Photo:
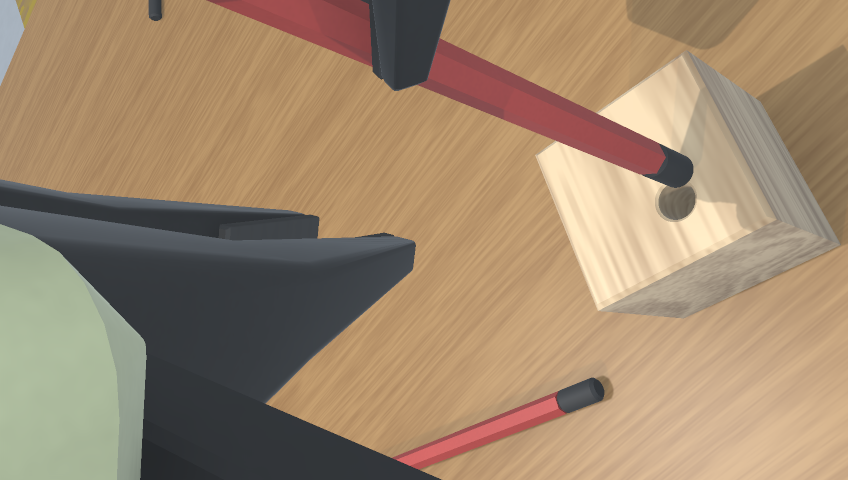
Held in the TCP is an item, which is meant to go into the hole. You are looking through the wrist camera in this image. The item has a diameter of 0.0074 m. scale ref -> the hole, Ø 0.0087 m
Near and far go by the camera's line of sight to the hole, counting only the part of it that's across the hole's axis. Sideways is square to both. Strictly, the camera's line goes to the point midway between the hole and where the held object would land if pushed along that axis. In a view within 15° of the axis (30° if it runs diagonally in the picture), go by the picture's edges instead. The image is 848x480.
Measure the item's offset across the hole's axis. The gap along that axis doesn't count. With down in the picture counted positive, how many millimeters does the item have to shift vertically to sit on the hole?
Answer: 6 mm

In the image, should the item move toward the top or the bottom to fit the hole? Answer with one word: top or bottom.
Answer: bottom

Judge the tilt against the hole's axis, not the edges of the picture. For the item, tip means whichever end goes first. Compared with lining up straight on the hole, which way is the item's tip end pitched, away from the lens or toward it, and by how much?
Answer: Toward the lens, 2°

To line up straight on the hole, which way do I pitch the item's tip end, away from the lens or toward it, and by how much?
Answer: Away from the lens, 2°

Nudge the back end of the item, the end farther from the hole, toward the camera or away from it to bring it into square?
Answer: Toward the camera
